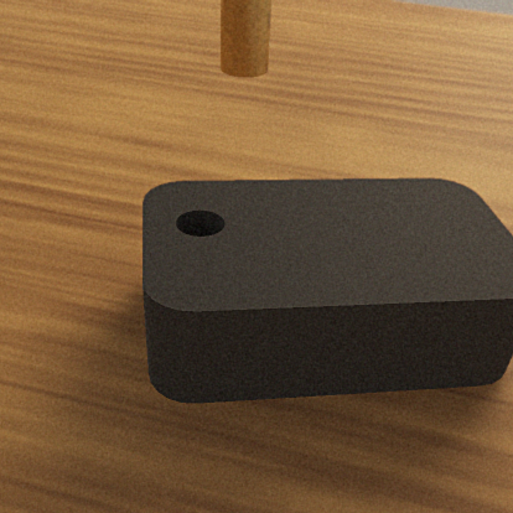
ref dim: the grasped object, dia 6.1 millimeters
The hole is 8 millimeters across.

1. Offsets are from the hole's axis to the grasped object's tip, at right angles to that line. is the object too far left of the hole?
no
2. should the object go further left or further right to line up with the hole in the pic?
further left
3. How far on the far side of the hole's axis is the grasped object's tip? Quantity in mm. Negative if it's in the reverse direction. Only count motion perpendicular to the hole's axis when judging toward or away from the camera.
-6.9
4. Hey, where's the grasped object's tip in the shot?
(244, 68)
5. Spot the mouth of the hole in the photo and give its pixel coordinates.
(200, 223)
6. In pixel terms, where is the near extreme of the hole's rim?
(199, 236)
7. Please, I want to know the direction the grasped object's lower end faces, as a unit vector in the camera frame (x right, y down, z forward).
[-0.04, 0.77, 0.64]
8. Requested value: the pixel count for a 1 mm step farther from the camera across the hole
3.3
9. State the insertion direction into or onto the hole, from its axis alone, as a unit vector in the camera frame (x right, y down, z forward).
[-0.06, 0.78, 0.63]
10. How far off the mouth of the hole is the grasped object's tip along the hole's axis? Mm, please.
27.6 mm
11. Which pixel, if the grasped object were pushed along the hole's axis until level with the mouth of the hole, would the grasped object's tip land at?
(235, 248)
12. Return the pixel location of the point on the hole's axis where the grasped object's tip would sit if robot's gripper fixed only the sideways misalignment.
(201, 49)
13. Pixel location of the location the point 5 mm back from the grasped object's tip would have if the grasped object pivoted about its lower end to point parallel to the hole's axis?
(246, 27)
